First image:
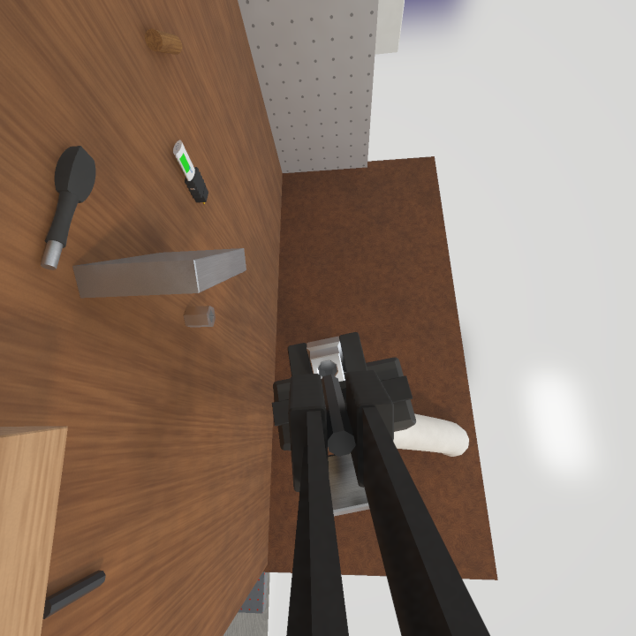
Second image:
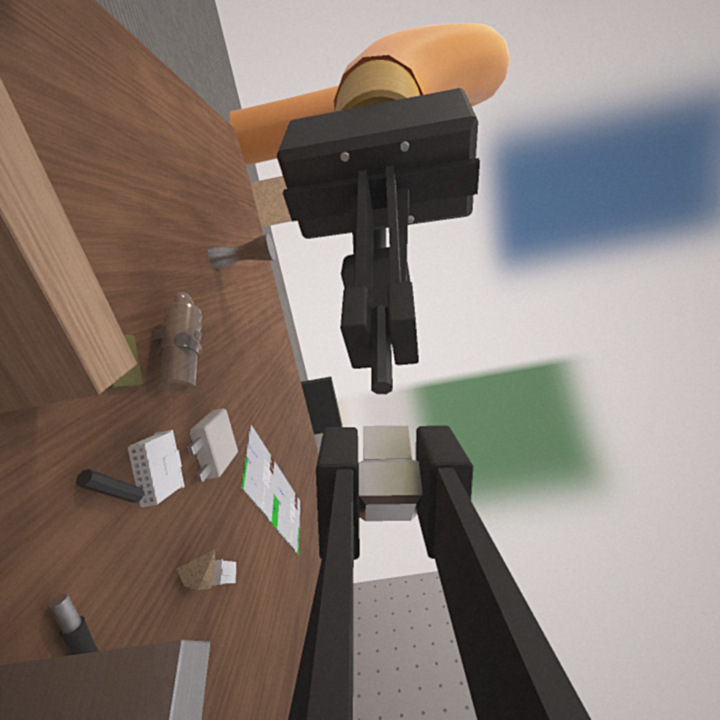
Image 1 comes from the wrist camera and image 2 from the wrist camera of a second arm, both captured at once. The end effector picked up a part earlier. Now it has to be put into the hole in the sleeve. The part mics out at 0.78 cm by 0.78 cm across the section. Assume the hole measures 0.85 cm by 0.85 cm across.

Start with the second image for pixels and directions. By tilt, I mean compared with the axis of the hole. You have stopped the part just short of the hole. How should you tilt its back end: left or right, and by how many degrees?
Left, 3°
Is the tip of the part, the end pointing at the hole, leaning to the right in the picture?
No
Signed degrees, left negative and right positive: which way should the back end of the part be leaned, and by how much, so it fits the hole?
-3°
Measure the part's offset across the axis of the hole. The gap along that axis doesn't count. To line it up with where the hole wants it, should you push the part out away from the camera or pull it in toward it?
Pull in
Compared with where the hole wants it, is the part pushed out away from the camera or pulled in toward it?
Pushed out
